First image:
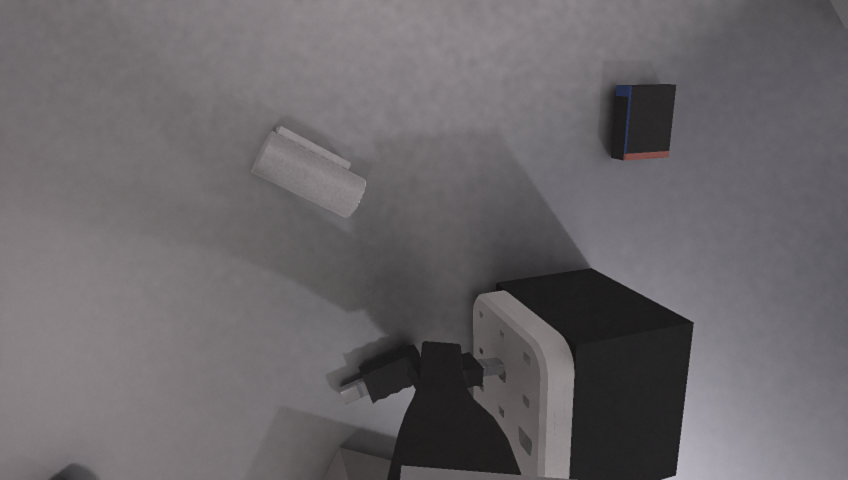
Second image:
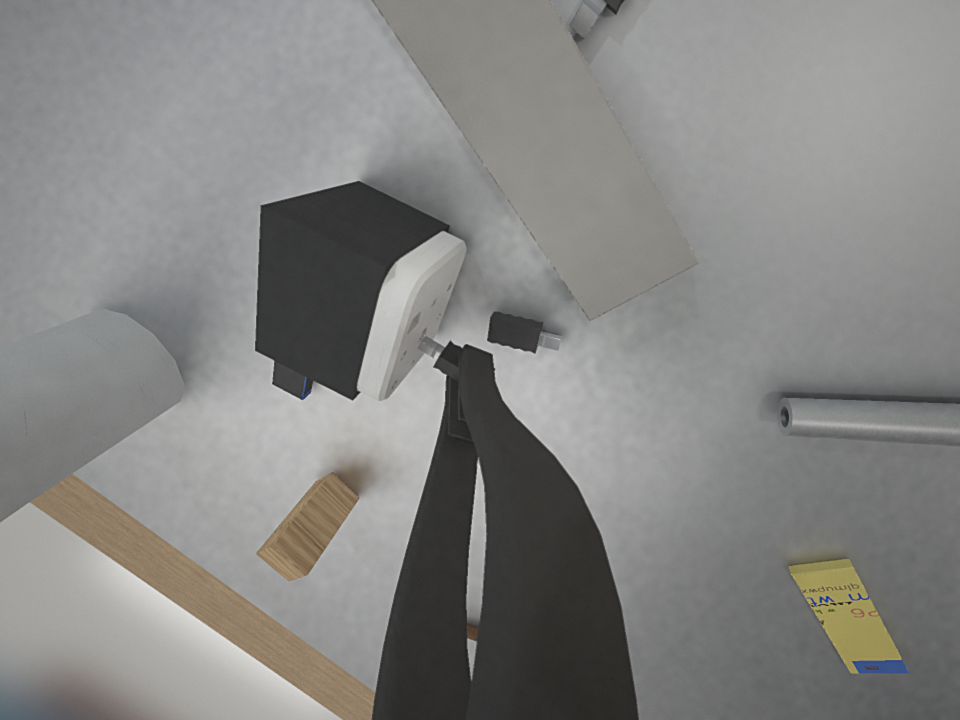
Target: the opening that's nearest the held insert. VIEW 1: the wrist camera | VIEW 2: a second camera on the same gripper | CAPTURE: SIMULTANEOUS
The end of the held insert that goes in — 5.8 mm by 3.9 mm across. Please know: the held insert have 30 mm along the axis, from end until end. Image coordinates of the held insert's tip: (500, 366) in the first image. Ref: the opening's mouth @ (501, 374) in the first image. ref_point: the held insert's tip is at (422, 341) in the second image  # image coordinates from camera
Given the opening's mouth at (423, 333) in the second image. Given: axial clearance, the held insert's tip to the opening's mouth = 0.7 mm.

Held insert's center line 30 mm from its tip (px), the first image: (412, 375)

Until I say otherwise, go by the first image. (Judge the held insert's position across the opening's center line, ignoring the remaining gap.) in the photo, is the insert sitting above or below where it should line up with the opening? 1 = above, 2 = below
1

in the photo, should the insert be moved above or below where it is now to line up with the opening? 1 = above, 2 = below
2
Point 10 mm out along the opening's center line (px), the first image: (473, 379)
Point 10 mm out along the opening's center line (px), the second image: (446, 345)

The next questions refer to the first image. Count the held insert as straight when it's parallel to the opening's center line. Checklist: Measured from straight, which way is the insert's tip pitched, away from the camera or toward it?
The tip is pitched 3° away from the camera.

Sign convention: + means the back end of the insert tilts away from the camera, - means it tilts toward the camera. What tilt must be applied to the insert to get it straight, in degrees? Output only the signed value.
+3
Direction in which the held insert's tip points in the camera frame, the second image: [-0.86, -0.51, -0.02]
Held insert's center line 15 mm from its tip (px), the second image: (455, 361)
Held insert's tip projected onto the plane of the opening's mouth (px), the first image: (502, 365)
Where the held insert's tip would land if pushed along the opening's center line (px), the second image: (420, 341)

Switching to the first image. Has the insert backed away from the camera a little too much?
No

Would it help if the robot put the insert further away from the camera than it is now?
Yes

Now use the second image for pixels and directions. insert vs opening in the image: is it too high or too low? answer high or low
low

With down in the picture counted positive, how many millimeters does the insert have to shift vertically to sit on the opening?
-3.1 mm

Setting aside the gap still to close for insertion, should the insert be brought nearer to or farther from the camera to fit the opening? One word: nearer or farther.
nearer

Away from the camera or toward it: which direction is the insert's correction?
Toward the camera.
